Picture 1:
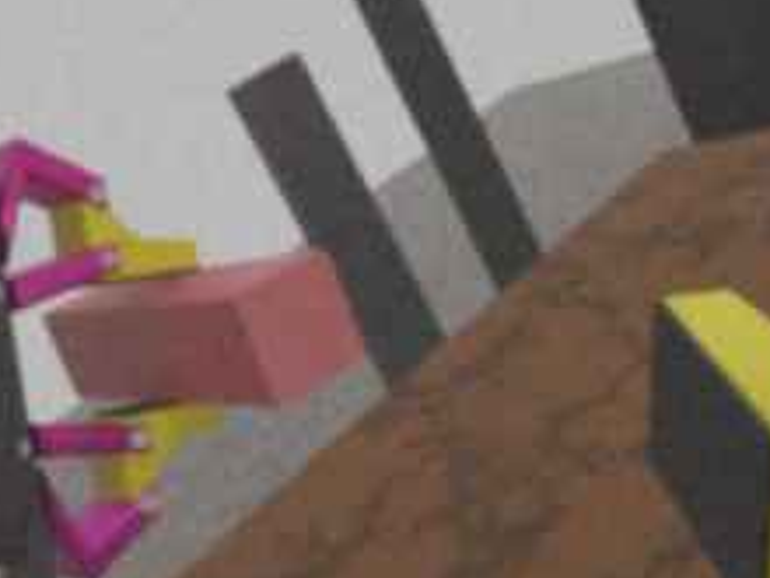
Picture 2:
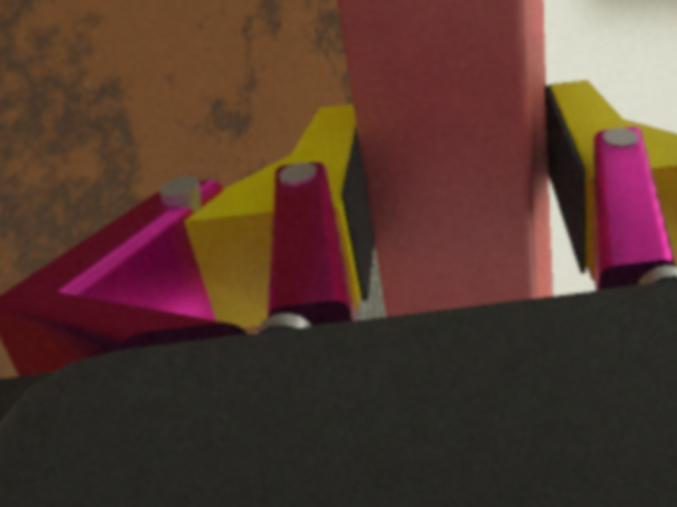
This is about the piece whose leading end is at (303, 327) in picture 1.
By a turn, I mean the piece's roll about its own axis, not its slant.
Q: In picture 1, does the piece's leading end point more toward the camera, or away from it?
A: Toward
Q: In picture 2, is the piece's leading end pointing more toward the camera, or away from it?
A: Away
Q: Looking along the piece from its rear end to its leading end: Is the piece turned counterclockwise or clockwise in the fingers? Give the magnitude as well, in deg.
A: Clockwise, 15.6 deg
